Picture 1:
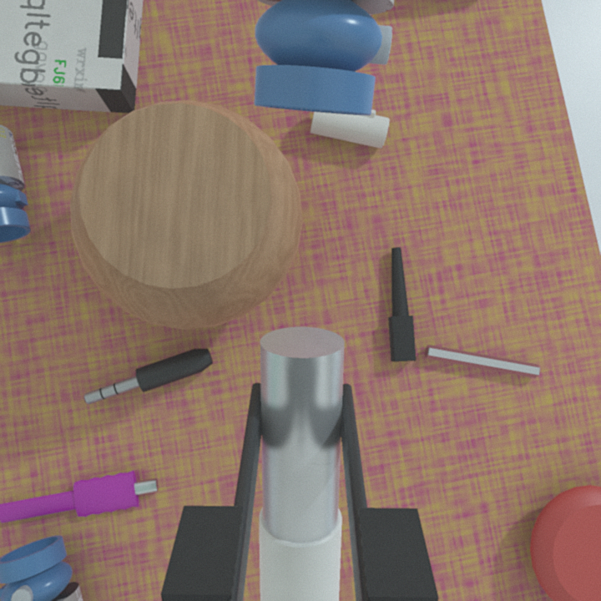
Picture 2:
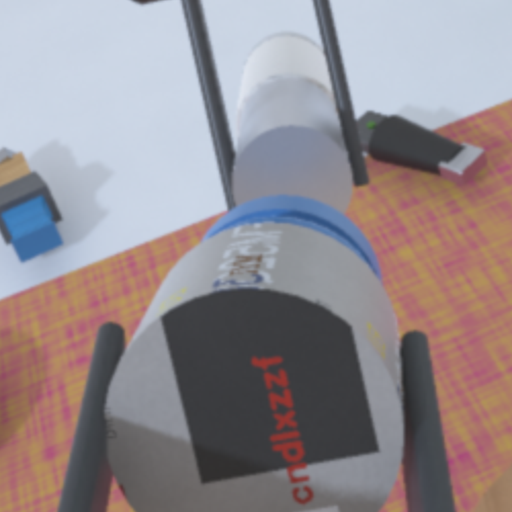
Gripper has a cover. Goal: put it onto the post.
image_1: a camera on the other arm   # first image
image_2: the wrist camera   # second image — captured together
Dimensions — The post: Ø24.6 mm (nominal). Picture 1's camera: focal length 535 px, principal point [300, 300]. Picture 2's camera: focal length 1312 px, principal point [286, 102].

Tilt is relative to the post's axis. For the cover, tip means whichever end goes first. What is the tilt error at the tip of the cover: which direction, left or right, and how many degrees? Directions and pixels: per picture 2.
Right, 4°
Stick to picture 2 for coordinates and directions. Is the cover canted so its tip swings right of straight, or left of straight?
Right
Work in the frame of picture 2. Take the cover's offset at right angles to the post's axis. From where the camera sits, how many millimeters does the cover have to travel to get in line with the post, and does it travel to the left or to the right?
1.8 mm, to the right
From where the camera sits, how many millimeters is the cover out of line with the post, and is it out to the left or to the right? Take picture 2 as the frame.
1.8 mm, to the left
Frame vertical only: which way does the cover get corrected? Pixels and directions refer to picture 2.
Toward the top
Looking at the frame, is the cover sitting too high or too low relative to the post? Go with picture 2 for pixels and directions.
Too low
